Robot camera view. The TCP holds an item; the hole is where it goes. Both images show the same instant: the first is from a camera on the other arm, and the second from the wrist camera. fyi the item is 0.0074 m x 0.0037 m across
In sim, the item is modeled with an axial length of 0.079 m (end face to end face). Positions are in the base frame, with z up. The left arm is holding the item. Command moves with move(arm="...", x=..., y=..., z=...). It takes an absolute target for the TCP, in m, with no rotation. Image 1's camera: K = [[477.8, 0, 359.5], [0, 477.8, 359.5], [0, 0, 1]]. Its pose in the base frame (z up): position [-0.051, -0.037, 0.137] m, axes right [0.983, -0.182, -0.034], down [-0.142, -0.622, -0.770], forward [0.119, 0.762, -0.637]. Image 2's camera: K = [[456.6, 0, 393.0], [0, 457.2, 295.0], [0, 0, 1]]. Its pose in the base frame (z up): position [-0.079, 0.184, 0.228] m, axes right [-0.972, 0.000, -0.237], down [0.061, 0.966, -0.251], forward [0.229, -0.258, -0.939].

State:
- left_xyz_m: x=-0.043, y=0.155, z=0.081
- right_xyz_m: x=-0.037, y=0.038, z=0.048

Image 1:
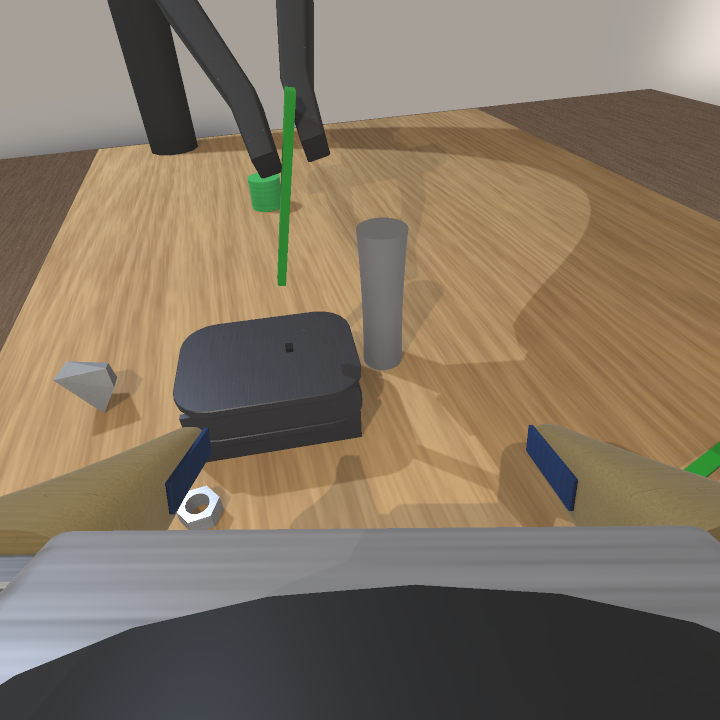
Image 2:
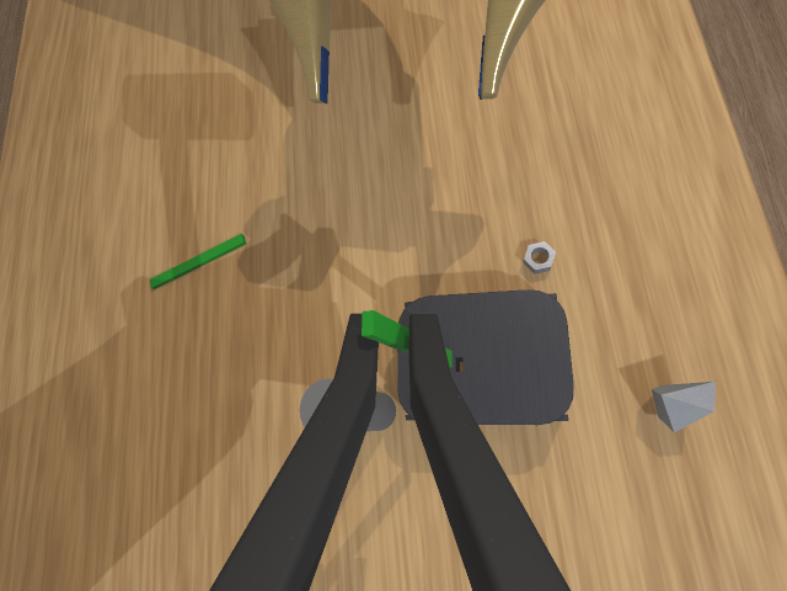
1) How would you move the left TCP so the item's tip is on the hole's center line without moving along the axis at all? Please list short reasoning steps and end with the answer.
Now at x=-0.043, y=0.155, z=0.081
Move by x=-0.001, y=-0.002, z=0.000
x: -0.043 - 0.001 = -0.044
y: 0.155 - 0.002 = 0.153
z: 0.081 + 0.000 = 0.081
Final answer: move(arm="left", x=-0.044, y=0.153, z=0.081)
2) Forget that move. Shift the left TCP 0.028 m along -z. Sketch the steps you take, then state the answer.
Now at x=-0.043, y=0.155, z=0.081
Move by x=0.000, y=0.000, z=-0.028
x: -0.043 + 0.000 = -0.043
y: 0.155 + 0.000 = 0.155
z: 0.081 - 0.028 = 0.053
Final answer: move(arm="left", x=-0.043, y=0.155, z=0.053)
